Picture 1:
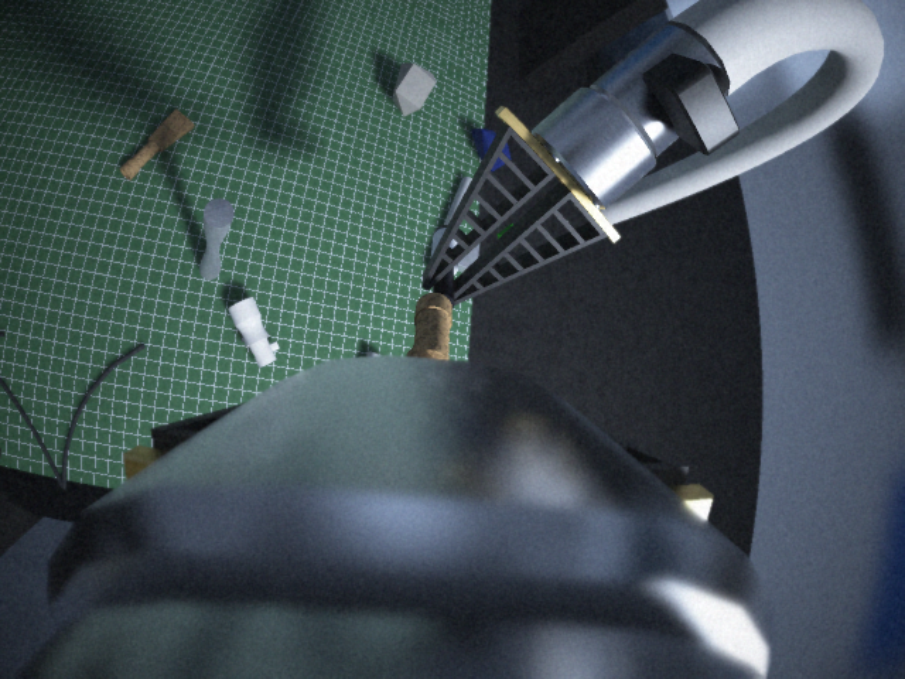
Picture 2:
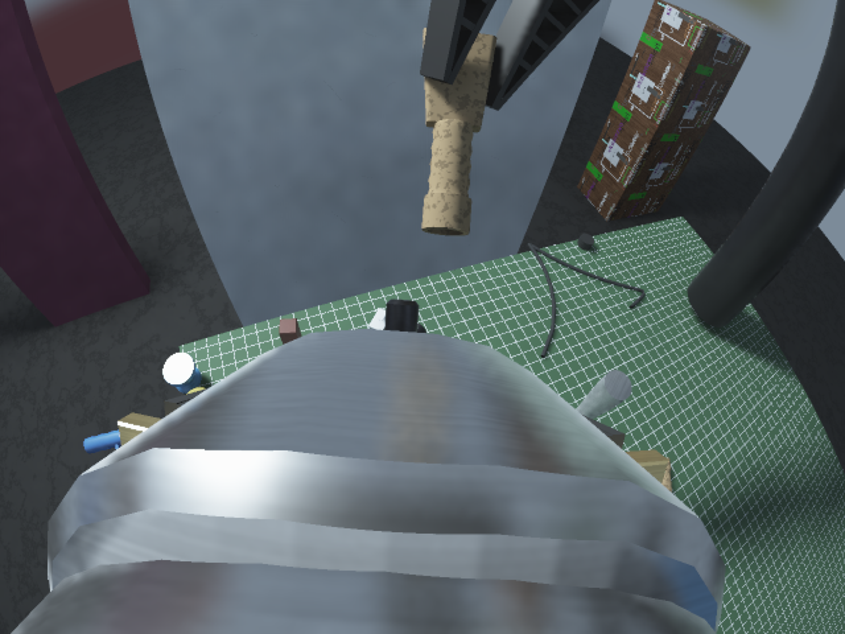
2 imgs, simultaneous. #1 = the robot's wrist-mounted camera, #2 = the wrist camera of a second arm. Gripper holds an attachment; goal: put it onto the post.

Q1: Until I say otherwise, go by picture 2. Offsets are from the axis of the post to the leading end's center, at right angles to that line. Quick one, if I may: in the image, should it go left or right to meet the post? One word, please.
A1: left
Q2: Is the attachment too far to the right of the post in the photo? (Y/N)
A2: Y
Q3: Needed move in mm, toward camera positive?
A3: -7.8 mm
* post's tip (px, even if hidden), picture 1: [442, 305]
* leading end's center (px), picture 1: [433, 307]
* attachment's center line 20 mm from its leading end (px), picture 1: [432, 331]
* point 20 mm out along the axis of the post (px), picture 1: [442, 326]
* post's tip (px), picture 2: [403, 299]
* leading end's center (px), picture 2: [445, 232]
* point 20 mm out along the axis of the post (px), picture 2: [407, 248]
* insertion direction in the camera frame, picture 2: [-0.08, 1.00, 0.06]
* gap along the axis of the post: 26.2 mm
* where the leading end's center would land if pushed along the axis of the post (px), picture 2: [439, 303]
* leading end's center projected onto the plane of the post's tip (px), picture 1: [435, 281]
